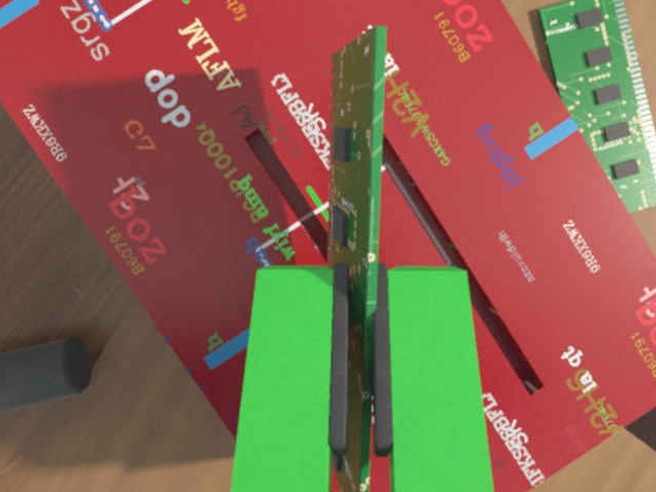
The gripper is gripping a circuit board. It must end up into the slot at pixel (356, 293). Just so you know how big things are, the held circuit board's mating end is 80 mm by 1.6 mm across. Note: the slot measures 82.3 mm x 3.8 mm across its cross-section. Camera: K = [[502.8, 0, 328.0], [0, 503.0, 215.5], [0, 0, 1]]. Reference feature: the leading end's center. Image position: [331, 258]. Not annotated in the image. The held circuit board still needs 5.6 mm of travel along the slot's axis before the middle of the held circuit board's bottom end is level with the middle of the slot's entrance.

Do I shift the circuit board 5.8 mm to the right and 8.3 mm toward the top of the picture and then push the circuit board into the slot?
No. That move goes the wrong way. Tilt the circuit board's back end 7.6° to the left and 7.8° toward the top of the picture, pivoting on its leading end. Turn it 33.3° anticlockwise, as seen from its back end. Shift the circuit board 5.8 mm to the right and 8.3 mm toward the bottom of the picture. Then slide it straight in.
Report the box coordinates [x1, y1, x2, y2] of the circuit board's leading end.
[324, 65, 339, 427]
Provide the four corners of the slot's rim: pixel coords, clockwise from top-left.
[243, 137], [258, 127], [463, 440], [448, 449]
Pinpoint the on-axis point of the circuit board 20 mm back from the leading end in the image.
[353, 290]
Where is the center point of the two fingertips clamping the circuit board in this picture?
[360, 276]
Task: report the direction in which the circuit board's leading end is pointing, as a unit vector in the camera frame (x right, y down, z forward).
[-0.18, -0.19, 0.97]
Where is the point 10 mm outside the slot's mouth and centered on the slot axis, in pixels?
[361, 303]
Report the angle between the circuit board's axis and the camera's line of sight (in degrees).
18.9
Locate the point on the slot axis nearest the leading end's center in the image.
[359, 298]
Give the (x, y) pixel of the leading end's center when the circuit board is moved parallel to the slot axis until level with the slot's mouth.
[329, 255]
